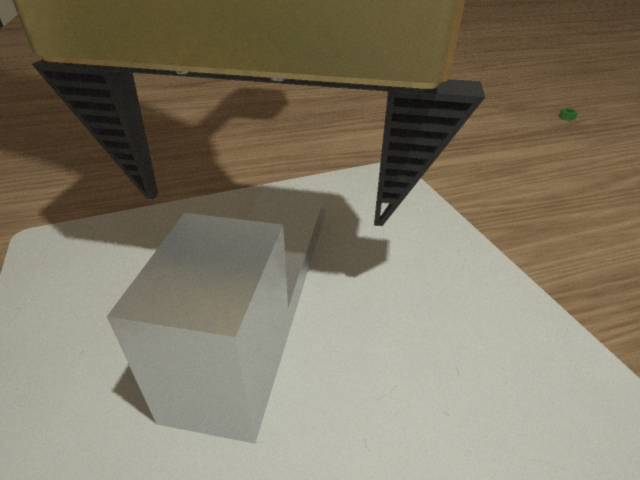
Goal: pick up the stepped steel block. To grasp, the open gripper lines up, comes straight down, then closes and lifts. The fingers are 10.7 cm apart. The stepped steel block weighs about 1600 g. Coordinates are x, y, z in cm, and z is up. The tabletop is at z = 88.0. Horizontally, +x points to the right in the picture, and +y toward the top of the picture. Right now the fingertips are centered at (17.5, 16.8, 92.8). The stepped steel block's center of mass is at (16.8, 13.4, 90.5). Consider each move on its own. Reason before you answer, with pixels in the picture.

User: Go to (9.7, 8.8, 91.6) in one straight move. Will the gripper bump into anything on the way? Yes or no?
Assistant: Path of the gripper's tip: (260, 209) to (11, 368)
Height above the table: 4.8 cm to 3.6 cm
After 6.1 cm, a finger hits the stepped steel block at (265, 266).
Answer: Yes

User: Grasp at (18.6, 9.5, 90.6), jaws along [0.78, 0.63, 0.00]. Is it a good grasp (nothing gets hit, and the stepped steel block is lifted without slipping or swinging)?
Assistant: Open fingertips: (130, 461) and (375, 302)
Their height above the table: 2.6 cm
Way in: clear.
The fingers overlap it by 3.8 cm from their tips.
They meet a corner or a slope.
That's too steep for friction to hold.
Answer: No
